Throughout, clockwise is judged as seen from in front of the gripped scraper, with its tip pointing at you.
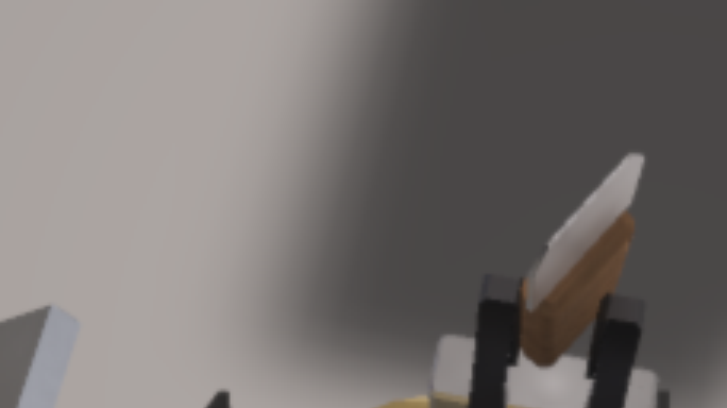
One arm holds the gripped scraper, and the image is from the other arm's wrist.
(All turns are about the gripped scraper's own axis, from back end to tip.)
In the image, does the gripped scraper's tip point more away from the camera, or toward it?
toward

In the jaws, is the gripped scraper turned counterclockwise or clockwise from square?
clockwise

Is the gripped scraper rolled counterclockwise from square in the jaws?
no
